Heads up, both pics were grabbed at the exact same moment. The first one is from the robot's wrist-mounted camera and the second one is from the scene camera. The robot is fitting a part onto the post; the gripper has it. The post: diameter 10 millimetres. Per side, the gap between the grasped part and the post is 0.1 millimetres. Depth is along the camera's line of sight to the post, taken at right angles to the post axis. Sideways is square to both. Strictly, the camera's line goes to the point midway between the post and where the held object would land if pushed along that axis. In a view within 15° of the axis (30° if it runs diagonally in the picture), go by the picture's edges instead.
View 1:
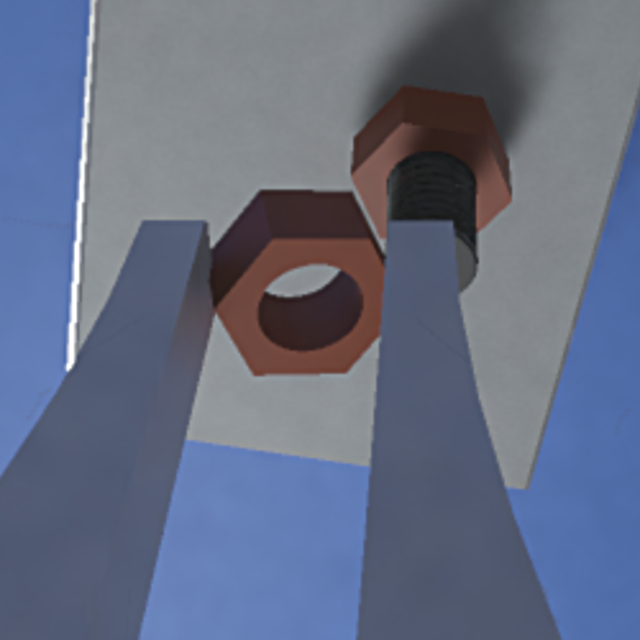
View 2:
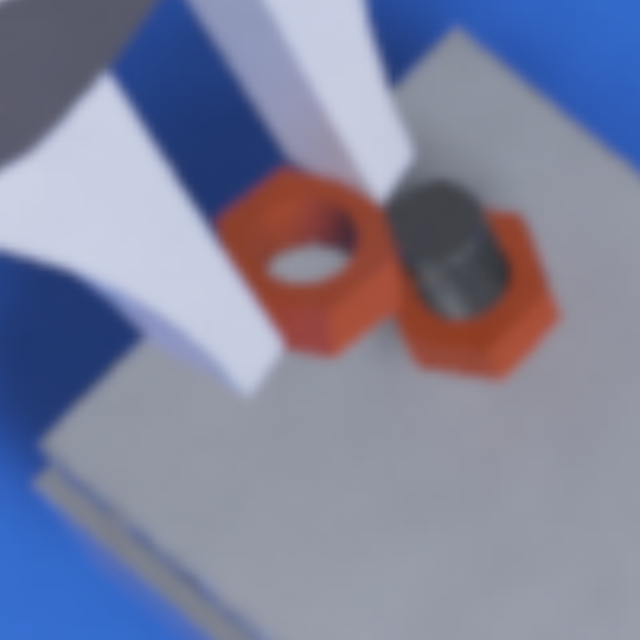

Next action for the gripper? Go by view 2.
Tilt the part's back end 12° left and 8° to the near side, pivoting on its leading end. Shift the part 14.1 mm right and 2.8 mm to the far side. Then guide it straight on.

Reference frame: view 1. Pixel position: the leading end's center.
(295, 255)

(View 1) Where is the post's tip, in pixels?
(431, 266)

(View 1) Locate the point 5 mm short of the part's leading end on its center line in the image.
(304, 286)

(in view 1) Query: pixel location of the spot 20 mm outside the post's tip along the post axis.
(431, 403)

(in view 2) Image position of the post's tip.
(436, 221)

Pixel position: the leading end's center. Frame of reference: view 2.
(312, 289)

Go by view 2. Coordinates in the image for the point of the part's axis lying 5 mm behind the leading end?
(308, 259)

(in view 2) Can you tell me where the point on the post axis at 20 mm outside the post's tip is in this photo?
(395, 138)

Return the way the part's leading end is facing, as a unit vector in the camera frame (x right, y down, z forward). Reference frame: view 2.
[-0.10, 0.55, 0.83]

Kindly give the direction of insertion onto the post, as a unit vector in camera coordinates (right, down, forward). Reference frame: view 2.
[0.02, 0.36, 0.93]

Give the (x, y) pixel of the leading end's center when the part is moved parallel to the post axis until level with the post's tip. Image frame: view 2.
(322, 306)

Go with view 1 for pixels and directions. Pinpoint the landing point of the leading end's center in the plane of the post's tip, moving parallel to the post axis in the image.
(299, 227)

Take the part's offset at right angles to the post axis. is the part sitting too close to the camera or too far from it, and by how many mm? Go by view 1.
too close to the camera, 3.7 mm
